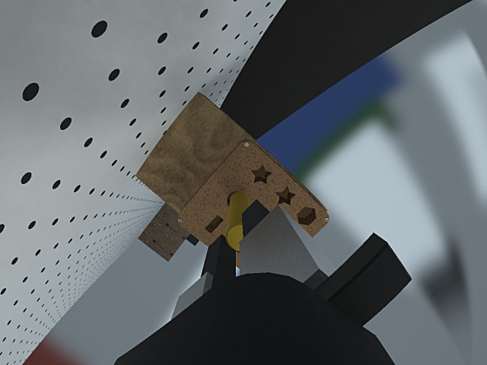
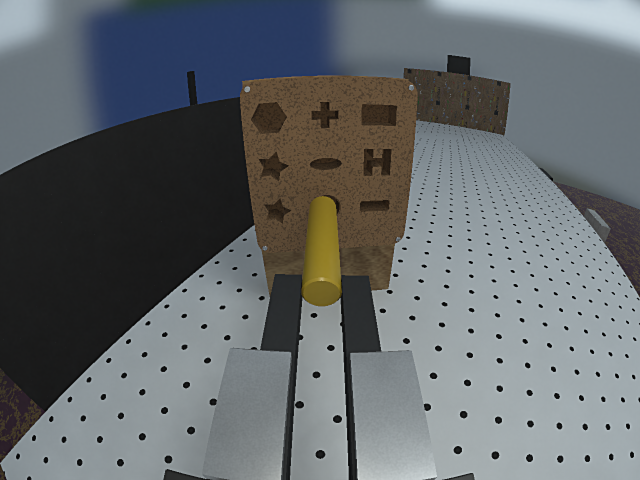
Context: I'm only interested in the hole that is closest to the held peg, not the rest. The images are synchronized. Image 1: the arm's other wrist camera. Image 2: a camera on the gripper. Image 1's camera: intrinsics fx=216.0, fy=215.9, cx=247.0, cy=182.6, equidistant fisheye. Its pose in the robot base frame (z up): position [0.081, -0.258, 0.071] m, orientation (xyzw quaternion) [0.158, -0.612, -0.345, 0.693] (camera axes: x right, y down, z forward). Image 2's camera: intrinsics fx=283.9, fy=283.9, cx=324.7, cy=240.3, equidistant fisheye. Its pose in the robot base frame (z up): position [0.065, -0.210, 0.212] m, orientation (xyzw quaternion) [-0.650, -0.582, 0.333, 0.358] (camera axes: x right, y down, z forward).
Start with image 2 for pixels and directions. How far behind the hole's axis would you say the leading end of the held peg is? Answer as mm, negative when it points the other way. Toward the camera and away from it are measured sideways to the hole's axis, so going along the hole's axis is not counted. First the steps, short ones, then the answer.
Image 2: tip at [322, 207], hole at [326, 208]
Image 1: tip at [239, 200], hole at [236, 200]
Let g be the gap along the axis, d the offset away from image 2's camera, and s the offset to the right in image 2
s ≈ -2.6 mm
In image 2 it looks -1.2 mm out along the axis: 0.43 g + 0.9 d + 0.01 s = -1.2
In image 1 it looks -0.5 mm out along the axis: 0.37 g - 0.39 d + 0.84 s = -0.5
Solving: g = 2.1 mm, d = -2.3 mm
Answer: -2.3
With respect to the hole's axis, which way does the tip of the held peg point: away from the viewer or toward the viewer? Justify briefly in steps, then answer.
Tip at [322, 207]
50 mm back along its center line: [322, 245]
If it were straight, that would be at [330, 242]
The difference has a component of 1.8 px away from the viewer
At about 1.4 px/mm, that's 1.8 / 1.4 = 1.3 mm
Its back end leans asin(1.3 / 50) = 1° that way, so its tip points toward the viewer
Answer: toward
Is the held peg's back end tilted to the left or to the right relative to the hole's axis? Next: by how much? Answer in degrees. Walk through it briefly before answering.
Tip at [322, 207]
50 mm back along its center line: [322, 245]
If it were straight, that would be at [330, 242]
The difference has a component of 9.0 px to the left
At about 1.66 px/mm, that's 9.0 / 1.66 = 5.4 mm
Its back end leans asin(5.4 / 50) = 6° that way, so its tip points to the right
Answer: 6 degrees left
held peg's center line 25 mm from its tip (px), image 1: [239, 207]
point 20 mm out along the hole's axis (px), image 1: [235, 208]
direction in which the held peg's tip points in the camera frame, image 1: [-0.04, -0.18, 0.98]
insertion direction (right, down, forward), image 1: [-0.01, -0.29, 0.96]
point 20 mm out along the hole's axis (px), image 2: [329, 220]
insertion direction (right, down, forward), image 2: [-0.10, -0.52, 0.85]
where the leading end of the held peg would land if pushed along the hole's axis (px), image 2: [322, 206]
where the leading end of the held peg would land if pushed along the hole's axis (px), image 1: [239, 200]
